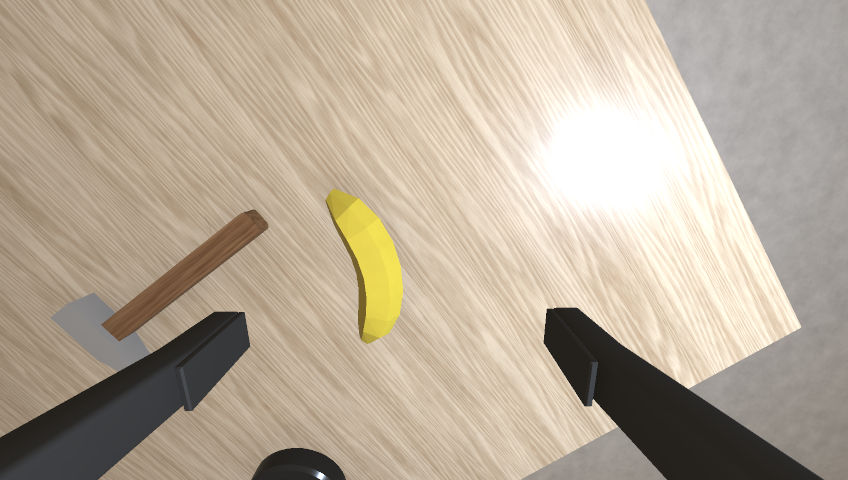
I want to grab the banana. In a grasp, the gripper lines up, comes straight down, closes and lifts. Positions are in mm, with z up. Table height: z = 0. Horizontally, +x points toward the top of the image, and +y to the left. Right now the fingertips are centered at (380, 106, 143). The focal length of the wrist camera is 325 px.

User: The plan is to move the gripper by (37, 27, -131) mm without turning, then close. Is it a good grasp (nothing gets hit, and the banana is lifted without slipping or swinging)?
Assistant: No
